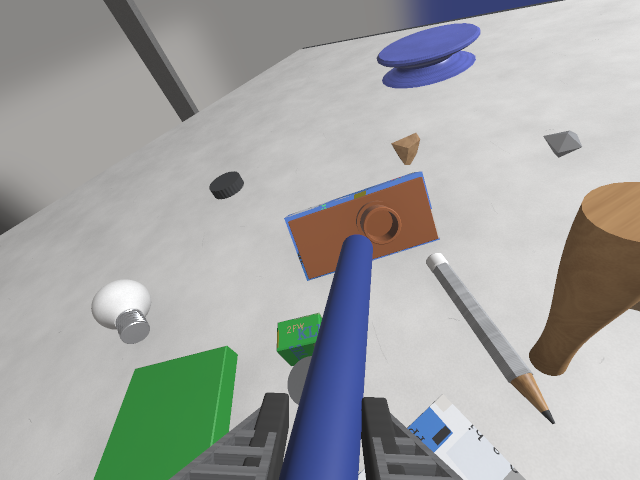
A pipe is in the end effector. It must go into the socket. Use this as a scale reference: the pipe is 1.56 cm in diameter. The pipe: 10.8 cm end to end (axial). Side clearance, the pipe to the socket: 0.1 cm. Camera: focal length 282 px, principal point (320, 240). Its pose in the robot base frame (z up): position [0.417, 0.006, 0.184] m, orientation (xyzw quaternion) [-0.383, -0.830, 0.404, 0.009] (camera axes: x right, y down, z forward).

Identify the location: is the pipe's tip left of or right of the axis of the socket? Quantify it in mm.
Left, 15 mm
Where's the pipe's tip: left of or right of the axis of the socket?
Left
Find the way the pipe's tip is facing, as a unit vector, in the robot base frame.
[-0.70, -0.62, -0.34]
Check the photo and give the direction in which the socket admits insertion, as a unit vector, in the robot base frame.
[-0.47, -0.70, -0.53]
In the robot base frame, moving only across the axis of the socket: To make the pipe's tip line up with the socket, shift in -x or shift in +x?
-x
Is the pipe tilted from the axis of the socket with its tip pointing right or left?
Right
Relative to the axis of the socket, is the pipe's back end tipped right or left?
Left
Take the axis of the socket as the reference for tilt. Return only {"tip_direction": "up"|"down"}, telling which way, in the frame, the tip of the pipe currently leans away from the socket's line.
{"tip_direction": "up"}
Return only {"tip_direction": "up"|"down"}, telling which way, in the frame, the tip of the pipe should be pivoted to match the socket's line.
{"tip_direction": "down"}
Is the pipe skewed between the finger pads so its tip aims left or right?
Right
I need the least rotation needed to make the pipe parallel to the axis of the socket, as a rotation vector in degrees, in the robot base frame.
[5, -12, 12]
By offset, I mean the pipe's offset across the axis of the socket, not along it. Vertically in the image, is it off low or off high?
Low
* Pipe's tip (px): (357, 248)
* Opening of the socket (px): (382, 226)
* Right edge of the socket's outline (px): (398, 226)
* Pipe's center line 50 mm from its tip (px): (345, 316)
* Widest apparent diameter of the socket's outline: 32 px
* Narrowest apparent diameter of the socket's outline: 31 px
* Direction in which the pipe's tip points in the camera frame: [0.19, -0.45, 0.87]
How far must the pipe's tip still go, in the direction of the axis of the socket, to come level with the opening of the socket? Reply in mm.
Can't tell exactly when looking along the axis: roughly 2 to 19 mm. A look from the side would help.
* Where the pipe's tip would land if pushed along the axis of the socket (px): (354, 241)
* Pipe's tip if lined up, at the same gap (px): (387, 231)
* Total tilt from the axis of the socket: 18 deg
